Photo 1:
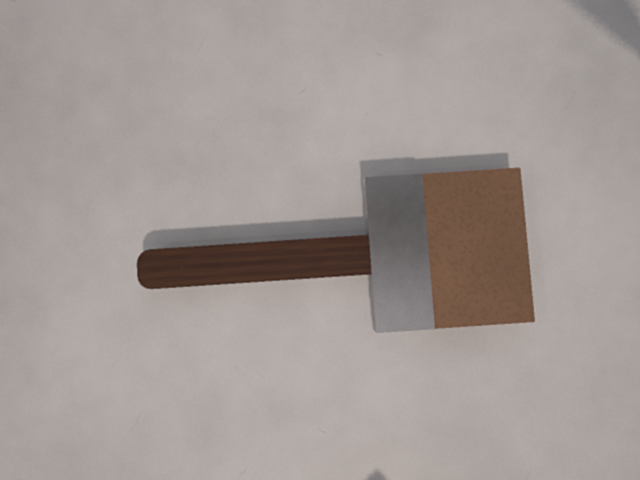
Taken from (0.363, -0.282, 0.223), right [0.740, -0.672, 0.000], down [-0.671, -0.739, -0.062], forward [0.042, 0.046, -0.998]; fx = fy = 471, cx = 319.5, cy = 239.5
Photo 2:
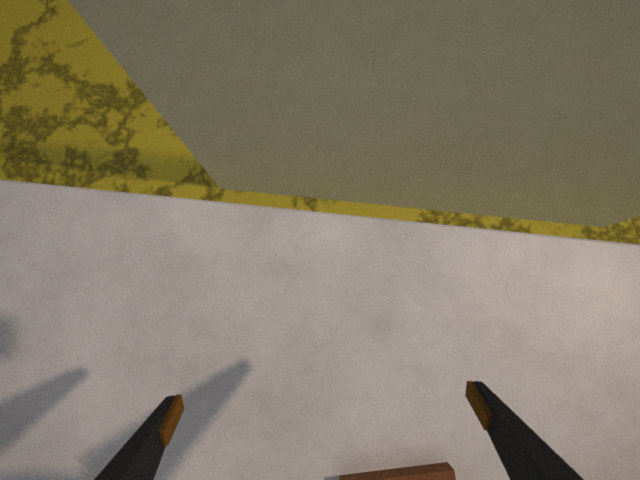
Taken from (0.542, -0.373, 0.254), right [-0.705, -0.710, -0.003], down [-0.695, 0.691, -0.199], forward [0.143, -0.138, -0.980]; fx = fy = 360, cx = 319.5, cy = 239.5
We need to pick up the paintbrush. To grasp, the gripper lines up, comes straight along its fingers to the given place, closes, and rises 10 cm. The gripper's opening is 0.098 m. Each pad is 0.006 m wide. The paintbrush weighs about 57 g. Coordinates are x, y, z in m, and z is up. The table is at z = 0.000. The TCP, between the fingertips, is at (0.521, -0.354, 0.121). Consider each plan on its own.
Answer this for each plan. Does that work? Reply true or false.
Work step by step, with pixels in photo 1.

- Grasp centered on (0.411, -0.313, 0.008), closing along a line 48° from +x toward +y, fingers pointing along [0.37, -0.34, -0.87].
Open fingertips: (440, 144) and (443, 358)
Their height above the table: 0.008 m
Way in: clear.
The fingers overlap it by 0.008 m from their tips.
Width at the pads: 0.070 m
Once gripped, the pads press on it head-on.
Weight: about 57 g
Center of mass: (384, 253)
The pads can hold that.
Answer: true

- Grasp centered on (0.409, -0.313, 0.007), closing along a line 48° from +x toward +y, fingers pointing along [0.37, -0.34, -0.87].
Open fingertips: (436, 146) and (439, 359)
Their height above the table: 0.007 m
Way in: clear.
The fingers overlap it by 0.009 m from their tips.
Width at the pads: 0.070 m
Once gripped, the pads press on it head-on.
Weight: about 57 g
Center of mass: (384, 253)
The pads can hold that.
Answer: true

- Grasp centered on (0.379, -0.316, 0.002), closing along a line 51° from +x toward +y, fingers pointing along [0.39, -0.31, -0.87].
Open fingertips: (385, 195) and (399, 406)
Their height above the table: 0.002 m
Way in: a finger hits the paintbrush at (368, 192).
Answer: false
